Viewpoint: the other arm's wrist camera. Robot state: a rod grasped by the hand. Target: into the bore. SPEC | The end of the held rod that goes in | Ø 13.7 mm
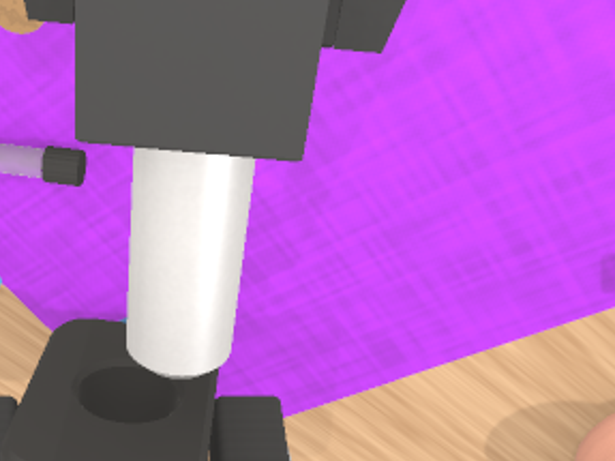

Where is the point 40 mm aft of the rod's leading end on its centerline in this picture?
[203, 45]

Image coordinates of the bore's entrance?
[128, 388]

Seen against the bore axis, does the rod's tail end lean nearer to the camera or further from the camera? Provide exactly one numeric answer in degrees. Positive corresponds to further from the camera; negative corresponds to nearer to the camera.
-3

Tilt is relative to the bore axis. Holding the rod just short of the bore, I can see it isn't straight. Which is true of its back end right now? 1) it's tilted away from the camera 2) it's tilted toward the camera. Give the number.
2

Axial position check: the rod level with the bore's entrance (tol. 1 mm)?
no

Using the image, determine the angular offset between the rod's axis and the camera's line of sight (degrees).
55 deg

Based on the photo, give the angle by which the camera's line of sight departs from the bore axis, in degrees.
56 deg

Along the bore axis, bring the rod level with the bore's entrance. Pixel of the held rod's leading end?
[173, 393]

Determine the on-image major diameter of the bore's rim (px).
102 px

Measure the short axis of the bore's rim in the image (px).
58 px

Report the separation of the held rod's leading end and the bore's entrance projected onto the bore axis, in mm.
6 mm

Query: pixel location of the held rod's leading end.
[177, 356]

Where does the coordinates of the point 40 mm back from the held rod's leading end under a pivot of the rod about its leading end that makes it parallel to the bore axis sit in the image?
[211, 39]

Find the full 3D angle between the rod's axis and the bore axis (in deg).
4 deg
